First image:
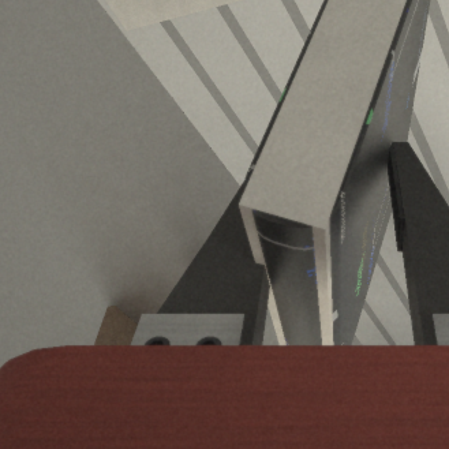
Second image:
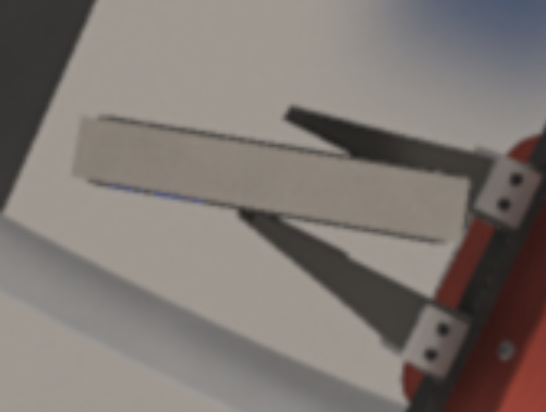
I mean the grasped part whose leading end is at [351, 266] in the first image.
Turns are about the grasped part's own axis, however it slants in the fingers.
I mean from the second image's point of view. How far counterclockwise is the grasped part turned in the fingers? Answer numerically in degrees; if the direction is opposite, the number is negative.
17

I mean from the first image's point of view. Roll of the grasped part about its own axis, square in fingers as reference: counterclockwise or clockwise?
clockwise

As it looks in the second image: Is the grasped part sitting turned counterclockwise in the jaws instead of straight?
yes

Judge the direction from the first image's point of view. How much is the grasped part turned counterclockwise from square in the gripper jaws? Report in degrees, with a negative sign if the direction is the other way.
-17
